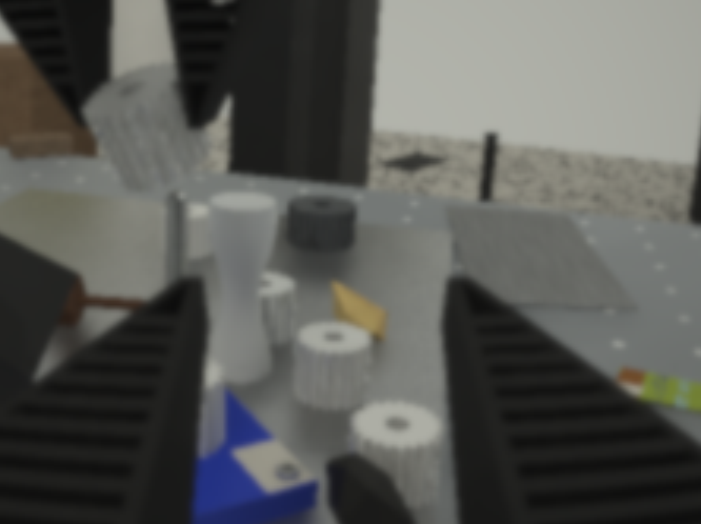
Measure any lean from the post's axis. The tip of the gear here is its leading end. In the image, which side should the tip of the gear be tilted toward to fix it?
Left
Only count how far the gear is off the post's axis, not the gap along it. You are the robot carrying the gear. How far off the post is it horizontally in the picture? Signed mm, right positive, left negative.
-2.7 mm
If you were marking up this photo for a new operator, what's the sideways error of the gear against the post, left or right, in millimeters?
Left, 2.7 mm
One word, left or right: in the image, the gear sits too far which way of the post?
left
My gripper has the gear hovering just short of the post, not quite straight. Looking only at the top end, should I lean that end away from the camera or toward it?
Away from the camera.
